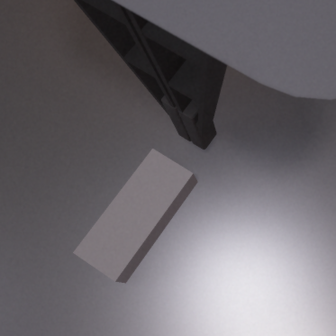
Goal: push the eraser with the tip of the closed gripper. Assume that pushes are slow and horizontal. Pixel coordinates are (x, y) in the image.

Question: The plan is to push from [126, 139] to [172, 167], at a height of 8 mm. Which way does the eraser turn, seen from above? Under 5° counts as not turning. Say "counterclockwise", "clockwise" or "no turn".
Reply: clockwise
